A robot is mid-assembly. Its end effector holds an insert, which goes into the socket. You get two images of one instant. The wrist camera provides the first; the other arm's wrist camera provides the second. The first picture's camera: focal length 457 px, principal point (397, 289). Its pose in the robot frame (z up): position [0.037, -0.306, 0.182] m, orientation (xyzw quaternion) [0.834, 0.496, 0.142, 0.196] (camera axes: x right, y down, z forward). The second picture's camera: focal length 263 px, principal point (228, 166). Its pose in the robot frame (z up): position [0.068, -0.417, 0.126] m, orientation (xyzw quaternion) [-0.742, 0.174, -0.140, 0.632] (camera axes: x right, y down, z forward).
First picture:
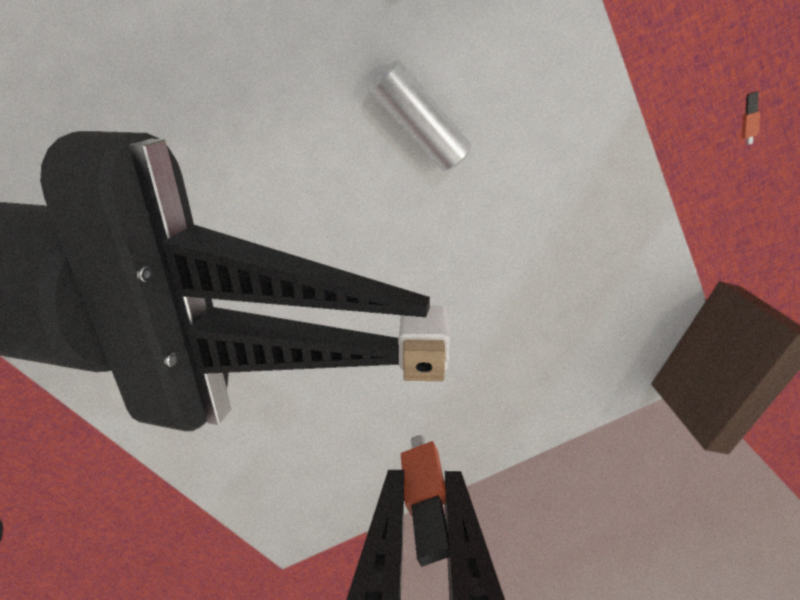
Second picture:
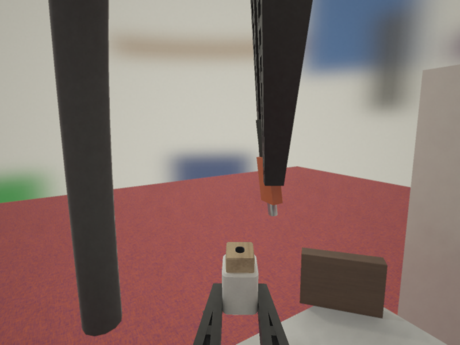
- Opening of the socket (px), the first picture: (424, 367)
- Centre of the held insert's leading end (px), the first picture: (417, 439)
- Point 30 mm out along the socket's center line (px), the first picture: (424, 450)
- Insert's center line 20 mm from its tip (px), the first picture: (426, 498)
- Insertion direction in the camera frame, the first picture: [0.04, -0.47, 0.88]
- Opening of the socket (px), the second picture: (239, 249)
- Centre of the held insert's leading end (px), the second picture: (272, 214)
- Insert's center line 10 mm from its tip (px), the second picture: (270, 187)
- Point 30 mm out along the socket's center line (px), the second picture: (240, 175)
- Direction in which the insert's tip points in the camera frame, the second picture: [0.12, 0.98, 0.14]
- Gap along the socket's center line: 15.5 mm
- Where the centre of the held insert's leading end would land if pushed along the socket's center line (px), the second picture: (271, 252)
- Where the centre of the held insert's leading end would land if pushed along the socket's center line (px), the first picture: (417, 399)
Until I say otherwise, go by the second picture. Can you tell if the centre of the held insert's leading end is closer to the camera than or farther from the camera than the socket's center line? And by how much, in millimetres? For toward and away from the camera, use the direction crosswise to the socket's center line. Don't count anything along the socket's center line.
0.7 mm closer
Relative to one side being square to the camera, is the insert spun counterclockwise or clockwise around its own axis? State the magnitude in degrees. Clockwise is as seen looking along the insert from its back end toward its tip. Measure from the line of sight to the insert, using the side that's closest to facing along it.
Can't tell exactly from this view: probably between 2 degrees clockwise and 39 degrees counterclockwise. I'd look again from closer, or from another side.
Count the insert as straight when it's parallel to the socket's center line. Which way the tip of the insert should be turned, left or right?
It should be turned to the left.
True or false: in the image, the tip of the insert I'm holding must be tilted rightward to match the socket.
False
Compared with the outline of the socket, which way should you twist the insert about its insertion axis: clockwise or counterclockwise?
Twist it clockwise.
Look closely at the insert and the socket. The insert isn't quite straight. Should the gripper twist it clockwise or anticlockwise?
clockwise
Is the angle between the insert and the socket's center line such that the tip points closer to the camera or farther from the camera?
Closer
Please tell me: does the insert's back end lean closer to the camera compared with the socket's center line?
No
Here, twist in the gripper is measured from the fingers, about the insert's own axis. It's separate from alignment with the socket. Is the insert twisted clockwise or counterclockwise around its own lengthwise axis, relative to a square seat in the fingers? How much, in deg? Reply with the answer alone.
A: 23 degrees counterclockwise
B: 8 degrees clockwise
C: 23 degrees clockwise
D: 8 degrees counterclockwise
A
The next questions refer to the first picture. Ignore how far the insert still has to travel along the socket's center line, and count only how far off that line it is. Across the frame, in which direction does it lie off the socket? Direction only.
left
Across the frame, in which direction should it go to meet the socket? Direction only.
right
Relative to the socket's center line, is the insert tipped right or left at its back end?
Right
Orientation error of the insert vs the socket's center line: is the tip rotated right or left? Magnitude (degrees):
6 degrees left
